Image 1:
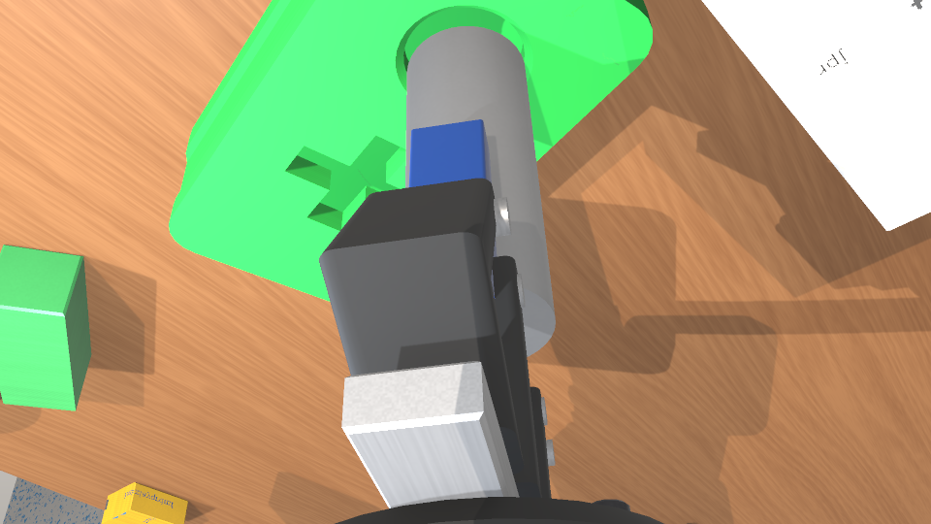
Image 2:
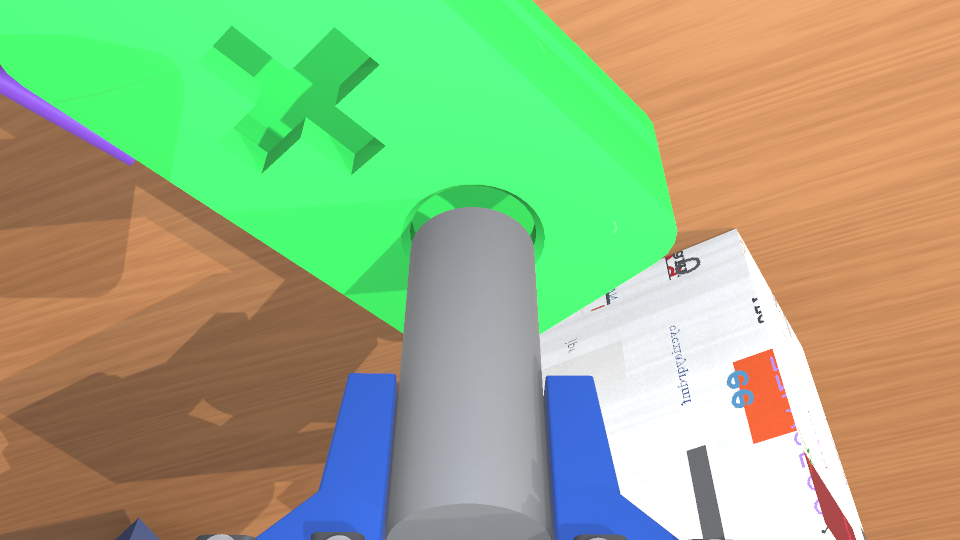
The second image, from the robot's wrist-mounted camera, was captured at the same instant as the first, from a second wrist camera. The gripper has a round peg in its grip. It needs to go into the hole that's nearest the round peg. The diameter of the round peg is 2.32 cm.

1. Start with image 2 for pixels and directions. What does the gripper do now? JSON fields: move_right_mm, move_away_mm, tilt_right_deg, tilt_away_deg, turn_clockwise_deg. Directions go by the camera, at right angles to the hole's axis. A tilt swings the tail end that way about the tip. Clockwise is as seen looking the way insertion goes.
{"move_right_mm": 0.1, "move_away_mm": -0.2, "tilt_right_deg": 0, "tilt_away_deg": 0, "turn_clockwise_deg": 0}
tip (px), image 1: [466, 75]
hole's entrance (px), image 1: [464, 63]
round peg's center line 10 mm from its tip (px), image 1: [468, 110]
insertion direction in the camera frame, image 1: [-0.03, -0.78, 0.62]
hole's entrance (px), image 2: [473, 240]
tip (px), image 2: [472, 254]
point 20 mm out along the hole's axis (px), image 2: [471, 318]
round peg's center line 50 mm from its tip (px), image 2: [469, 488]
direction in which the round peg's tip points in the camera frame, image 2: [0.00, -0.70, 0.72]
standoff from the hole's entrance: 3.6 mm
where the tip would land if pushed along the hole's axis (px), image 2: [472, 241]
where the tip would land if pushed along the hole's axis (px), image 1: [465, 63]

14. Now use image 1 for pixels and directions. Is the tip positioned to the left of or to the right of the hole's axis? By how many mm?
right, 0.2 mm

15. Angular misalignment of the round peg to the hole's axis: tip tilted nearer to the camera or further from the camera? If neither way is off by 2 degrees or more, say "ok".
ok
